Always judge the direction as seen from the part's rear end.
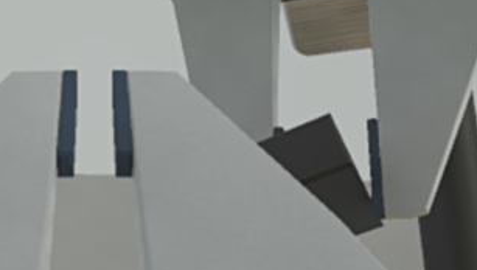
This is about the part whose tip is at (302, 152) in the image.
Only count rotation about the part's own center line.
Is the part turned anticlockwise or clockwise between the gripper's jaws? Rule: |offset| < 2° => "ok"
Clockwise
